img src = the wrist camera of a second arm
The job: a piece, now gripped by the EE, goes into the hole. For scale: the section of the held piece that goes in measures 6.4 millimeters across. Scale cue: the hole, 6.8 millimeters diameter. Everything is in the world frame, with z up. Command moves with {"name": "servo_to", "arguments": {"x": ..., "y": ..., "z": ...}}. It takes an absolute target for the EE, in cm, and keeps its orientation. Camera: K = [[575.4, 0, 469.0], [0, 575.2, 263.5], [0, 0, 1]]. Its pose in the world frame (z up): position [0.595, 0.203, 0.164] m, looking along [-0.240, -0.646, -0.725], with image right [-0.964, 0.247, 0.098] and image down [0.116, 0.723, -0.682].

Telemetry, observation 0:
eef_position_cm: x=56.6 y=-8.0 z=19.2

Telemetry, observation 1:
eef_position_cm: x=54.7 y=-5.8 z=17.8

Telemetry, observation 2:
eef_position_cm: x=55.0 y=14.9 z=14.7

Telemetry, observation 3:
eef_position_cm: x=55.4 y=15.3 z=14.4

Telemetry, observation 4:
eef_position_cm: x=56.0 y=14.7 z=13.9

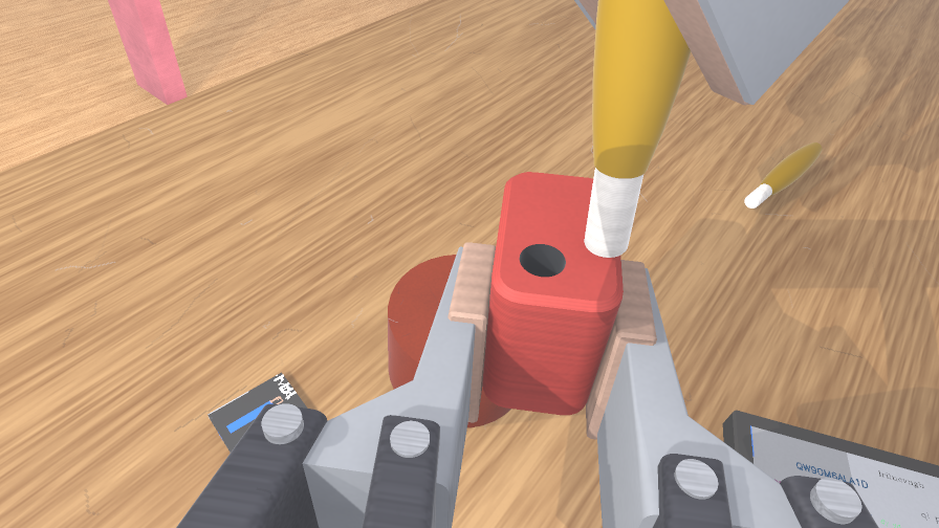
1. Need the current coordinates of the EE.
x=56.0 y=14.7 z=13.9

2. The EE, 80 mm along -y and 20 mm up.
{"name": "servo_to", "arguments": {"x": 56.0, "y": 6.7, "z": 15.9}}

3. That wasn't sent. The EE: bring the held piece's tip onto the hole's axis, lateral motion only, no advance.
{"name": "servo_to", "arguments": {"x": 57.0, "y": 14.8, "z": 13.8}}

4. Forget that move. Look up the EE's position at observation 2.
x=55.0 y=14.9 z=14.7
